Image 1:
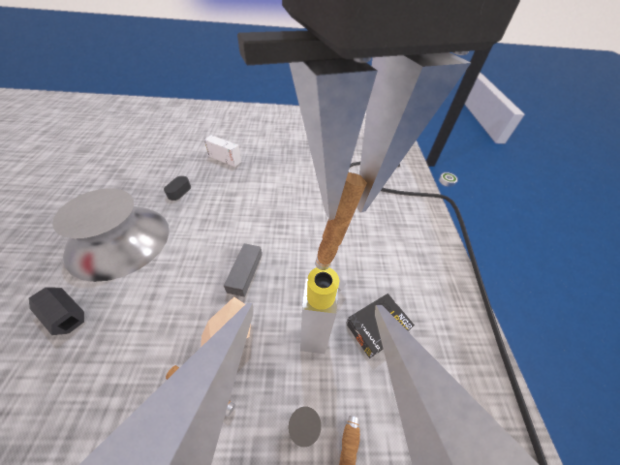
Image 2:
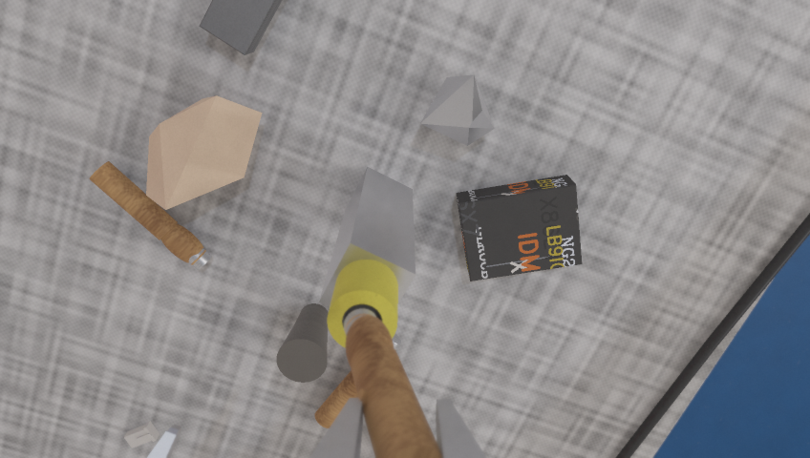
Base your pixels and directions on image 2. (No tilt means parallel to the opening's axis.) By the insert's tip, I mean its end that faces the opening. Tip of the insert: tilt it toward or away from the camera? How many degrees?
Toward, 6°
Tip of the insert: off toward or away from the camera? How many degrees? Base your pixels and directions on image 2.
Away, 6°
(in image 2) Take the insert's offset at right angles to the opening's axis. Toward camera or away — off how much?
5.6 mm toward the camera.
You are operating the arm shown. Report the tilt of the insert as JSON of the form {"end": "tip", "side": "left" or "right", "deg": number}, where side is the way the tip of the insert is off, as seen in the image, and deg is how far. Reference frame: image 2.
{"end": "tip", "side": "left", "deg": 12}
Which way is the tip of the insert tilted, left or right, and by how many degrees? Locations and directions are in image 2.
Left, 12 degrees
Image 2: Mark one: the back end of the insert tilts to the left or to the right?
right
